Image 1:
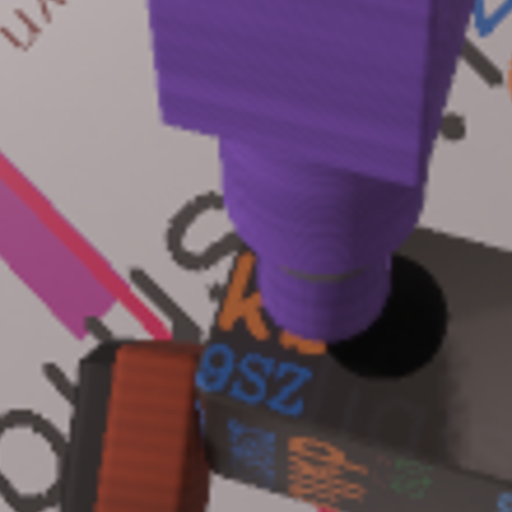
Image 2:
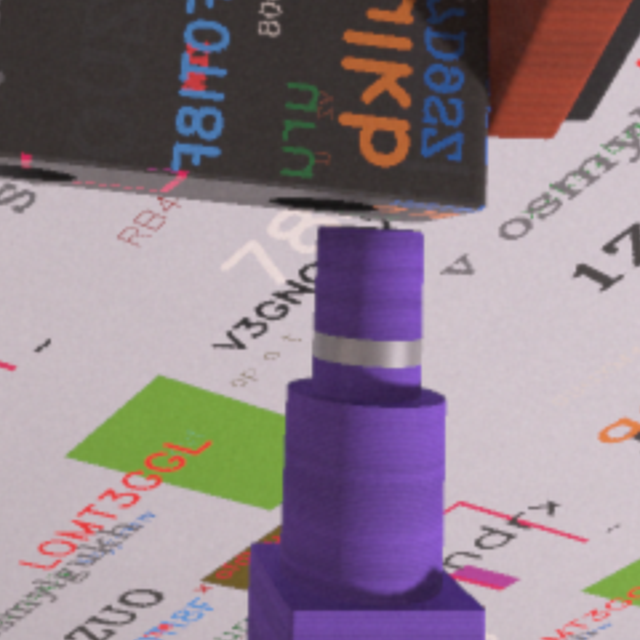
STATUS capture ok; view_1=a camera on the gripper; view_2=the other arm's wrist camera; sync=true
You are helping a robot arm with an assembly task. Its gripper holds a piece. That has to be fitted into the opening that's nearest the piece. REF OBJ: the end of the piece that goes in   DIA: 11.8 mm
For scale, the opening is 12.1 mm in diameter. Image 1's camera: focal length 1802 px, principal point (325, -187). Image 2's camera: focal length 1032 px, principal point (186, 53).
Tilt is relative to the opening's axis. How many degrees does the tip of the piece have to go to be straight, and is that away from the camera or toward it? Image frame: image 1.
6°, away from the camera
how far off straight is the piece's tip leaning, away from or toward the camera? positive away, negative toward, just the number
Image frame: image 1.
-6°
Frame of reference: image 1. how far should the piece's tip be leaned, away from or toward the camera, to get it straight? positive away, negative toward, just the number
+6°
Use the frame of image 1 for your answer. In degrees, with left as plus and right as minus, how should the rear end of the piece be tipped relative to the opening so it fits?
-2°
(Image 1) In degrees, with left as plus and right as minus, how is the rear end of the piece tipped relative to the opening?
+2°
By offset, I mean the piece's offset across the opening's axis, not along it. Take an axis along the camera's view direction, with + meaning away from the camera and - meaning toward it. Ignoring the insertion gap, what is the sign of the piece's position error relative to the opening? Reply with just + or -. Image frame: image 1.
+
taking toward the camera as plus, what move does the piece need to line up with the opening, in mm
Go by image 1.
+1.5 mm
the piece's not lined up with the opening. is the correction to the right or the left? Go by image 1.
to the right
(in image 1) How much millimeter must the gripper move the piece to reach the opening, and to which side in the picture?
5.5 mm to the right
